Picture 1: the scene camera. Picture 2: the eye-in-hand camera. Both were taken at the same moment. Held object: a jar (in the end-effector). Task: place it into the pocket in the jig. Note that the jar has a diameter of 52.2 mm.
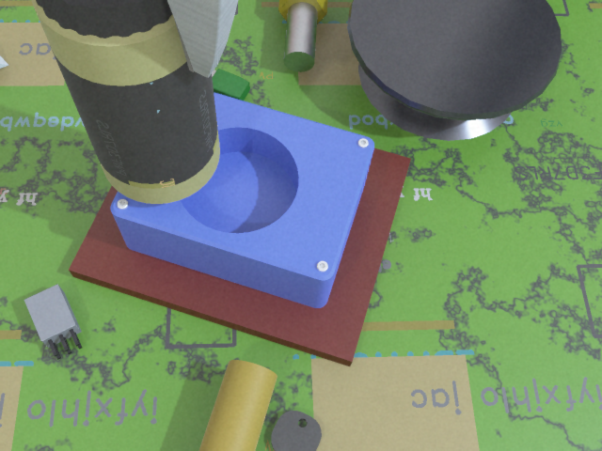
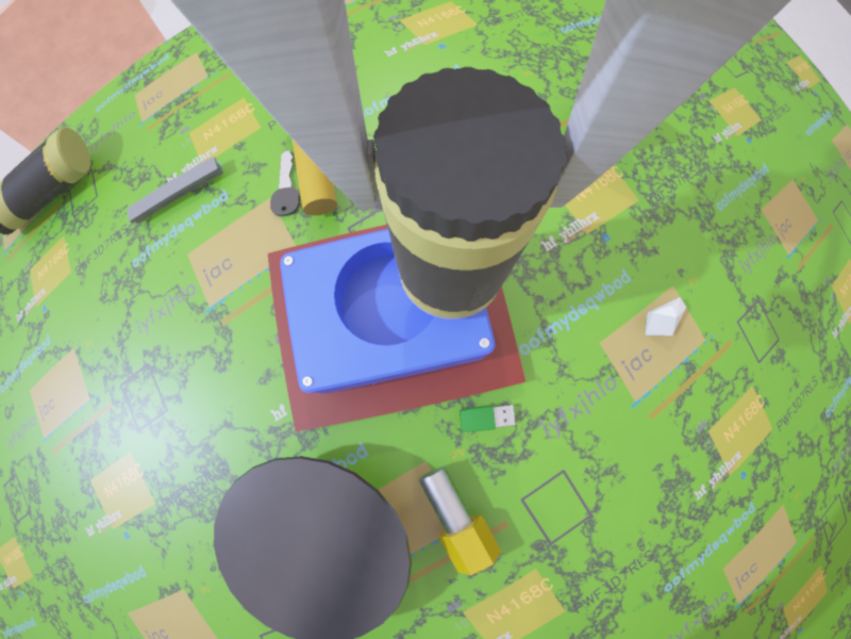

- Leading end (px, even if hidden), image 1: (161, 154)
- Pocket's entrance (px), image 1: (237, 178)
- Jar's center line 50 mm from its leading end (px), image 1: (143, 84)
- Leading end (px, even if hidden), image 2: (451, 268)
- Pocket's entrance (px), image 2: (386, 292)
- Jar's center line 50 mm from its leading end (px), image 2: (457, 231)
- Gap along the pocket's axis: 6.3 mm
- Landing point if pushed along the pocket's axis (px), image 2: (450, 272)
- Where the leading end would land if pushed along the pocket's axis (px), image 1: (163, 161)
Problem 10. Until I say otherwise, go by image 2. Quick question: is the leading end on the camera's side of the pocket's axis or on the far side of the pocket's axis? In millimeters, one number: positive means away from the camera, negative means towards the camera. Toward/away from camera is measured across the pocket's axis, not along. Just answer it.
6.9
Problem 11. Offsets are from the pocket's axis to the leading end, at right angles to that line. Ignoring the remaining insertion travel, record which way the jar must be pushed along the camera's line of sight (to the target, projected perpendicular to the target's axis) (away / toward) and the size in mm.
Toward, 6.9 mm
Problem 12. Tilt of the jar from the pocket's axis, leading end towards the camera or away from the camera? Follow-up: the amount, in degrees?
0°
